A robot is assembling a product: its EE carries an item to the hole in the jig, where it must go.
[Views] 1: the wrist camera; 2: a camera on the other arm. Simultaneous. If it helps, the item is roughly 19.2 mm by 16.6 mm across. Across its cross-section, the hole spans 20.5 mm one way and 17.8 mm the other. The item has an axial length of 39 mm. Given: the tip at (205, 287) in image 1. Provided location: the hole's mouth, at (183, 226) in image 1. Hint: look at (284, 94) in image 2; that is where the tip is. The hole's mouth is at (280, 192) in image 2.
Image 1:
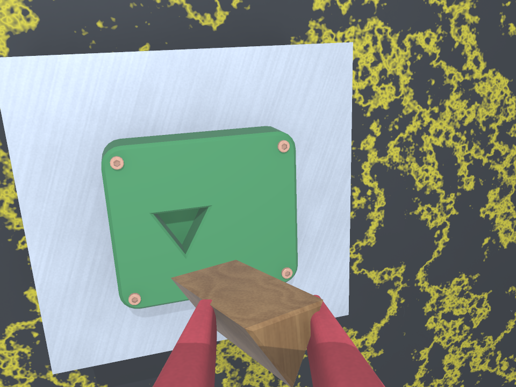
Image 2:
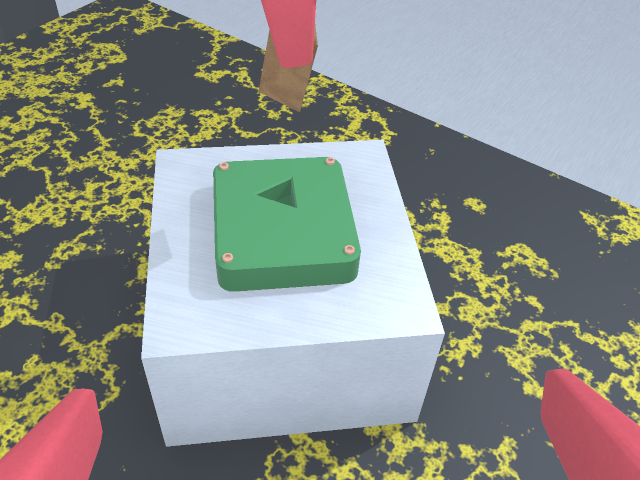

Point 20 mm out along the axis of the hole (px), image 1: (191, 246)
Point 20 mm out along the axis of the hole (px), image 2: (280, 159)
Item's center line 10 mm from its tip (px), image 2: (288, 78)
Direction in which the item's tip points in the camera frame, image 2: [-0.20, 0.47, 0.86]
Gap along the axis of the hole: 53.8 mm
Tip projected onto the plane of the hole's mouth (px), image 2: (284, 190)
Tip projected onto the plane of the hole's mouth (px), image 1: (180, 222)
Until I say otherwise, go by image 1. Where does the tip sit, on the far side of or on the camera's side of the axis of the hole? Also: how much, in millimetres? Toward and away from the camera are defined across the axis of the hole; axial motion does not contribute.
Camera's side, 1.9 mm
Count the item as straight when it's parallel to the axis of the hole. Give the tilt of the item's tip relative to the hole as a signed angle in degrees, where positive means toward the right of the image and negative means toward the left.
-17°
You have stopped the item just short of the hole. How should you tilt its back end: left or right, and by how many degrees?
Left, 17°
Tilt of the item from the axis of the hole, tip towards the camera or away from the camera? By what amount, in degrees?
Away, 3°
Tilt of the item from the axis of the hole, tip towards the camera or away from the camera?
Away
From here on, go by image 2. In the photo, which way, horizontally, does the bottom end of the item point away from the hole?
Left
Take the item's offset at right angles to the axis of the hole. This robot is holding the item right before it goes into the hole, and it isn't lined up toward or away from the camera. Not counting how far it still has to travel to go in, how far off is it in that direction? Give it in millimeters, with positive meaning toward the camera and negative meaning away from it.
-1.1 mm
